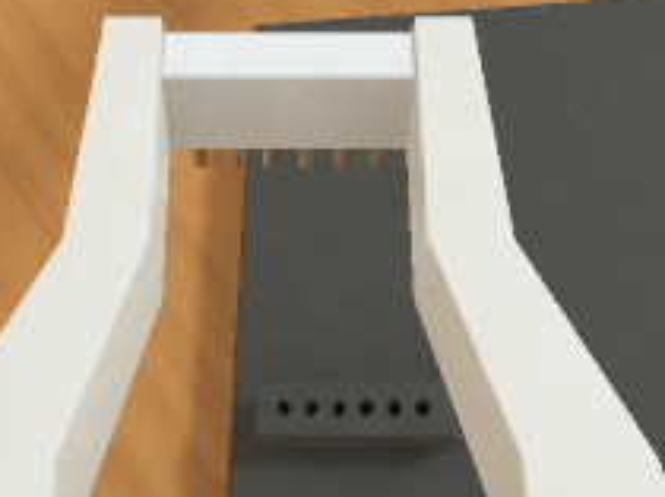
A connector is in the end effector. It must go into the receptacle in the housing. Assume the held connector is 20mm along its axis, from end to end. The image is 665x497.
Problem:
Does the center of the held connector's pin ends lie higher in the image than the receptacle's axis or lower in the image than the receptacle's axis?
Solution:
Higher
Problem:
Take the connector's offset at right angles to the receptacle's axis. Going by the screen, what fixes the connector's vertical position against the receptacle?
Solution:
Bring it lower
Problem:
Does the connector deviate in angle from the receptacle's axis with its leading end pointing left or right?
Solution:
Left
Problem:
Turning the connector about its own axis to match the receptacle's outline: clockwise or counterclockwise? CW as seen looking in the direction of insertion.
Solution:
Clockwise
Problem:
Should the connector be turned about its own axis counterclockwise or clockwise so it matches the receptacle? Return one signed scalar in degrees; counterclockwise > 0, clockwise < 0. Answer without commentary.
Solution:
-3
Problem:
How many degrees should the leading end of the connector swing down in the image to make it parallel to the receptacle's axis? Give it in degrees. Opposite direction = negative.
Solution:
-7
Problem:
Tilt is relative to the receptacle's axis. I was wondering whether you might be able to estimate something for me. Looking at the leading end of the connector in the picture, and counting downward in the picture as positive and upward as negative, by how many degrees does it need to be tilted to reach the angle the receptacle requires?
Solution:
-7°
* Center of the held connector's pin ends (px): [288, 162]
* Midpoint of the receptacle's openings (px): [351, 408]
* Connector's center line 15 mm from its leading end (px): [288, 84]
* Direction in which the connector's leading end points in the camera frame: [0.00, 0.50, 0.87]
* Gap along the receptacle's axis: 44 mm
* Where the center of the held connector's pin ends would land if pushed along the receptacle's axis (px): [373, 280]
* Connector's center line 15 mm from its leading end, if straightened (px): [246, 105]
